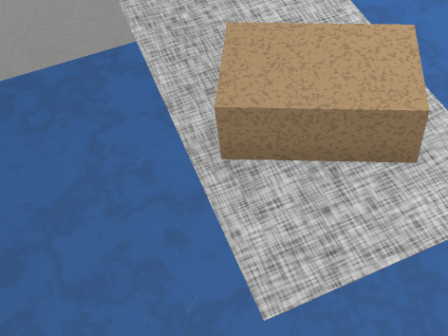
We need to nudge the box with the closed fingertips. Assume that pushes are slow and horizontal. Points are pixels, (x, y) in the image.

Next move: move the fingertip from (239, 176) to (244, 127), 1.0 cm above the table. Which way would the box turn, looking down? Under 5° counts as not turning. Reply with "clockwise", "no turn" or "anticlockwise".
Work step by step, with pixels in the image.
In the image, it goes mostly up.
The center of mass is at (319, 90). Projected to the push's height, it's at (318, 109).
The push's line passes left of the center of mass.
Pushing up, left of the center of mass, turns it clockwise.
Answer: clockwise
